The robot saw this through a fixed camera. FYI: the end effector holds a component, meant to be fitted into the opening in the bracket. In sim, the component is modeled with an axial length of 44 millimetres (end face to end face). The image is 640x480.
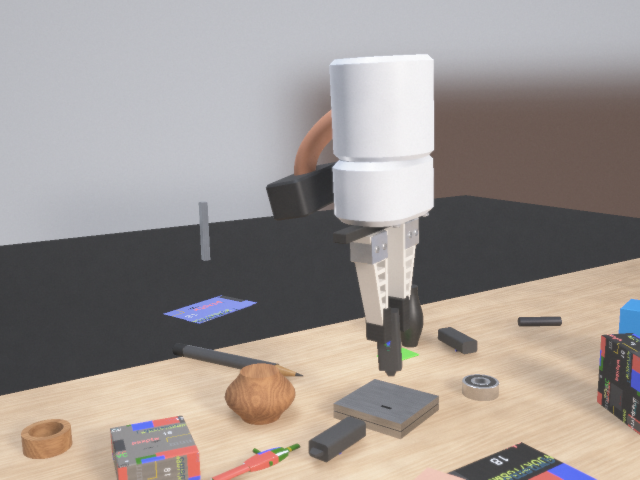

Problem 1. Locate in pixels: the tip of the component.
(391, 376)
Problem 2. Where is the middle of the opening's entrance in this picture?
(386, 407)
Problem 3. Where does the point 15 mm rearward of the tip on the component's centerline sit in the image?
(389, 354)
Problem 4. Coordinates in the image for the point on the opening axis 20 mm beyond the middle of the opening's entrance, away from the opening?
(386, 378)
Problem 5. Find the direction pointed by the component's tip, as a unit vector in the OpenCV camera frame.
[0.08, 0.98, 0.19]
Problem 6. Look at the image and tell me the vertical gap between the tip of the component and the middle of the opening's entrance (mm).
25.2
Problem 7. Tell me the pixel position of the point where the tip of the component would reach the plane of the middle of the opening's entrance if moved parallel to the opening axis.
(391, 412)
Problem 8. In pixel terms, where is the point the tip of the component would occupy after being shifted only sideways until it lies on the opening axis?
(386, 371)
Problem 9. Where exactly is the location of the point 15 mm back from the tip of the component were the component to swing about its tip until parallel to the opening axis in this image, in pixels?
(391, 354)
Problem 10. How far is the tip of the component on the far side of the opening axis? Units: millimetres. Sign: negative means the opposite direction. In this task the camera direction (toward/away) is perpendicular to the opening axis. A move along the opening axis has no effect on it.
-7.8
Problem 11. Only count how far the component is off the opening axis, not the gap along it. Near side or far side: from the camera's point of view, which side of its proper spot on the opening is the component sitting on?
Near side
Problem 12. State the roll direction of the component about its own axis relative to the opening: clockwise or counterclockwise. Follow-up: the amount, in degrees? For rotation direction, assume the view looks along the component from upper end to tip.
Unclear from this view: somewhere between 2° clockwise and 38° counterclockwise. A closer look or another angle would help.
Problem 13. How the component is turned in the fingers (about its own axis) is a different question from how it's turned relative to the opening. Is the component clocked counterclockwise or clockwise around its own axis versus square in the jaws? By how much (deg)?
Can't tell exactly from this view: probably between 2° counterclockwise and 42° counterclockwise. I'd look again from closer, or from another side.
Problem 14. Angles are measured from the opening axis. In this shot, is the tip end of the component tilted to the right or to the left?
It's tilted to the right.
